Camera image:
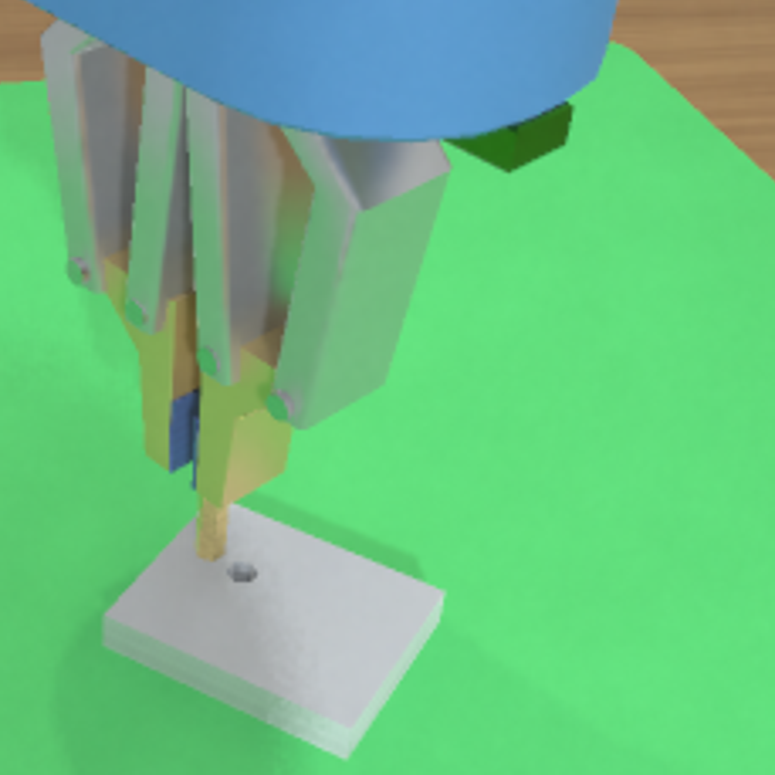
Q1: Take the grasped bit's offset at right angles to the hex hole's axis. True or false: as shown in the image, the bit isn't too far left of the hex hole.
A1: False

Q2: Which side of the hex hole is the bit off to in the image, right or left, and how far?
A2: Left, 6.1 mm

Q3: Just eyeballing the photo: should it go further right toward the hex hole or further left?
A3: It should go further right.

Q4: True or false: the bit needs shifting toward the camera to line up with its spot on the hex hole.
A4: True

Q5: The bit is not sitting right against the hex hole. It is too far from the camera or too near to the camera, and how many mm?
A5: Too far from the camera, by 2.9 mm.

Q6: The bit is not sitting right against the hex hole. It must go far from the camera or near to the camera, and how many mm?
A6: Near to the camera, by 2.9 mm.
